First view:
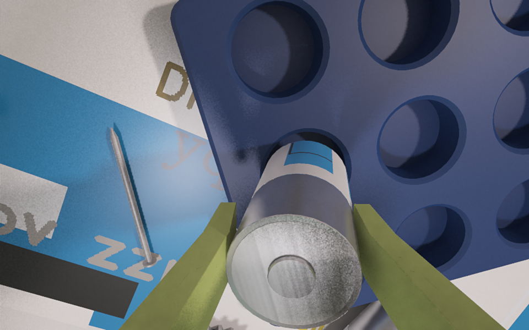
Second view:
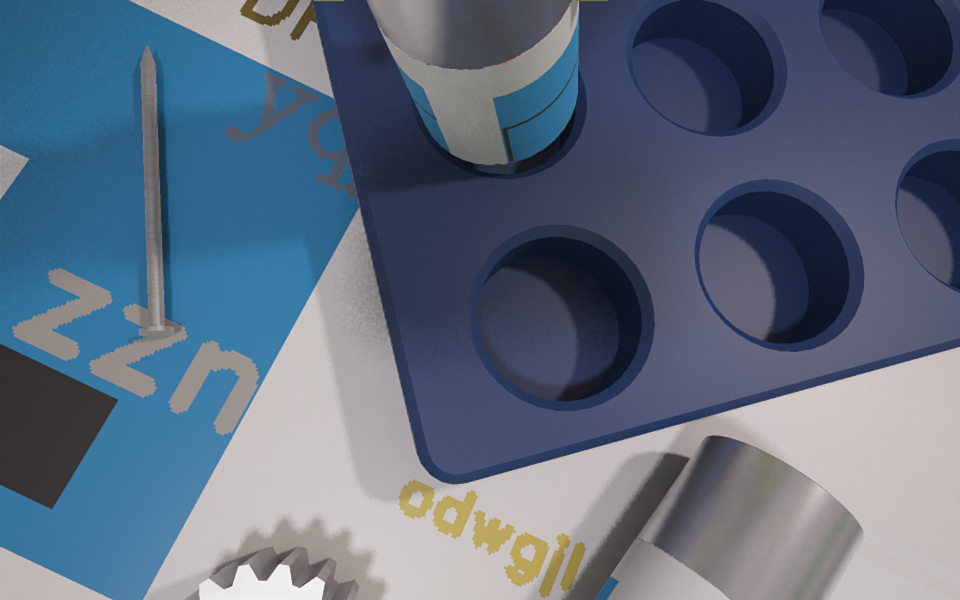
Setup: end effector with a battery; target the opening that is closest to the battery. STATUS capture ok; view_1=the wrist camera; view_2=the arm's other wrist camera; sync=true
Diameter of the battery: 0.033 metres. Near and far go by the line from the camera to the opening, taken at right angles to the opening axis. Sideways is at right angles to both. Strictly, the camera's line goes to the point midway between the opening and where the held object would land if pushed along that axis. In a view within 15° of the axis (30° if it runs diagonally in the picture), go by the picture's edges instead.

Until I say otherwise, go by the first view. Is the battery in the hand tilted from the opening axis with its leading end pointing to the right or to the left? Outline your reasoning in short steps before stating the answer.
Leading end at (305, 180)
50 mm back along its center line: (295, 250)
If it were straight, that would be at (342, 249)
The difference has a component of 41.9 px to the left
At about 3.73 px/mm, that's 41.9 / 3.73 = 11.2 mm
Its tail end leans asin(11.2 / 50) = 13° that way, so its leading end points to the right
So: right
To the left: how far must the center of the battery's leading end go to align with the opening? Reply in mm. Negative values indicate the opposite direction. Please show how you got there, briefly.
Leading end at (305, 180), opening at (306, 173)
Gap along the axis ≈ 4.0 mm
Pushed straight in, it lands at (303, 176)
Its miss has a component of 4.1 px to the left
Scale that way ≈ 2.45 px/mm
Offset = 4.1 / 2.45 = 1.7 mm
So: -1.7
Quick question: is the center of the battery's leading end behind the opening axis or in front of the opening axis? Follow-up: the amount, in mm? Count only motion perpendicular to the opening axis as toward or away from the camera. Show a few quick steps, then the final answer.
The first view: leading end at (305, 180), opening at (306, 173)
The second view: leading end at (497, 91), opening at (500, 96)
Let g be the gap along the axis, d the offset away from the first view's camera, and s the offset to the right in the first view
s ≈ -1.7 mm
In the first view it looks 2.1 mm out along the axis: 0.41 g + 0.91 d + 0.01 s = 2.1
In the second view it looks 0.8 mm out along the axis: 0.52 g - 0.62 d + 0.59 s = 0.8
Solving: g = 4.1 mm, d = 0.5 mm
So: behind, 0.5 mm
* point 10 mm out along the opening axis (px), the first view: (311, 182)
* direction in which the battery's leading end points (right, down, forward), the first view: [0.16, -0.34, 0.93]
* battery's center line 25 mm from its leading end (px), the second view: (480, 15)
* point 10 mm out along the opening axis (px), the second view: (507, 69)
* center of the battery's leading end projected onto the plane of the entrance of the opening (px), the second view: (494, 101)
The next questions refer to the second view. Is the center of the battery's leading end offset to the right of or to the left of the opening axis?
left
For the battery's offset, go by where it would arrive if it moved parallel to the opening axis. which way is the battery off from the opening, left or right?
left
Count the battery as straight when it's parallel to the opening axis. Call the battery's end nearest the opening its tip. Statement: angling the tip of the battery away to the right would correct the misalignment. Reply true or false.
false
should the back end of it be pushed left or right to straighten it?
right
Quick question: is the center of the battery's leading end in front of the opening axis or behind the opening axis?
in front
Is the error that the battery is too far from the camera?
No
